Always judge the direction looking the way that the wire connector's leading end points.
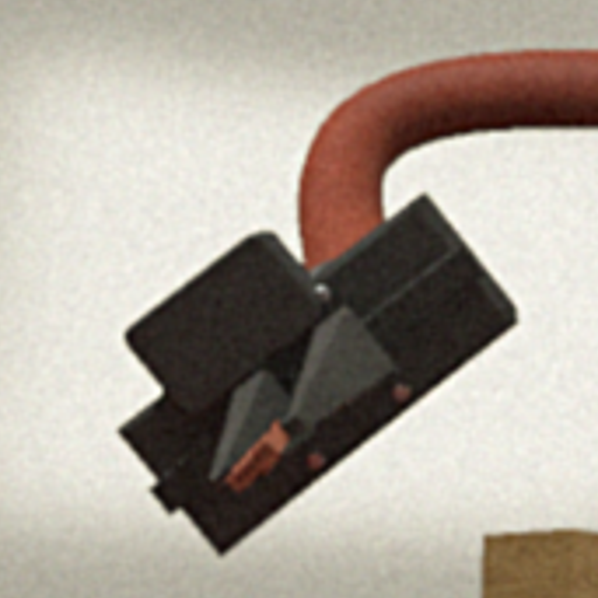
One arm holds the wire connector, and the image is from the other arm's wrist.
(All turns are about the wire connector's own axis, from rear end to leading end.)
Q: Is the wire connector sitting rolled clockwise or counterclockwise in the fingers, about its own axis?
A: clockwise
